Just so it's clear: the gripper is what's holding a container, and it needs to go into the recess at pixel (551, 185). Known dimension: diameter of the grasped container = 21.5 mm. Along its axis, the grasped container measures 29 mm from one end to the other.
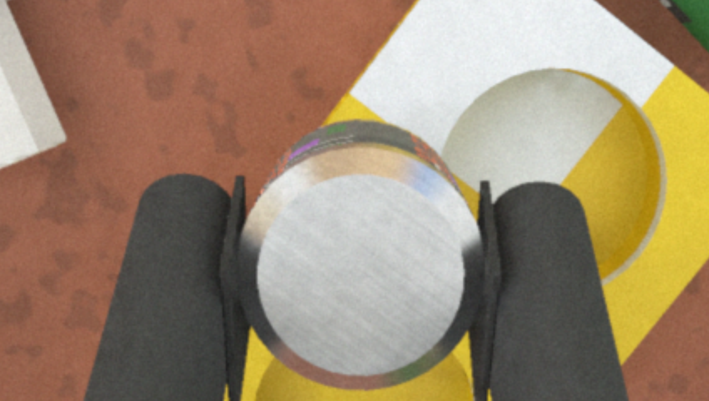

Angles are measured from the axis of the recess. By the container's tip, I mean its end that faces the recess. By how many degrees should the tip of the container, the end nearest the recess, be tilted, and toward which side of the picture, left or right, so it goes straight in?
2° to the left

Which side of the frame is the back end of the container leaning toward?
Left

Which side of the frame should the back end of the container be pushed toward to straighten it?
Right

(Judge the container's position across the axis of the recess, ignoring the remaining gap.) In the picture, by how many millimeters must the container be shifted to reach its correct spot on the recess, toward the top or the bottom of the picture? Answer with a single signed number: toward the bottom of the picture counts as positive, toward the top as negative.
-2.5 mm

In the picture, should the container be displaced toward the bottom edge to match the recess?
No

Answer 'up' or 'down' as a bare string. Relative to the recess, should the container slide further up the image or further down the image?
up

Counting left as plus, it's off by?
22.3 mm

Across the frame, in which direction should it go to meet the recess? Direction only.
right

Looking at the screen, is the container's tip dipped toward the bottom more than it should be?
No

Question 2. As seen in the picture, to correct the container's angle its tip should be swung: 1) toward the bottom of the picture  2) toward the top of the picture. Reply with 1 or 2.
1

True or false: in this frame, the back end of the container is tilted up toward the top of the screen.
False
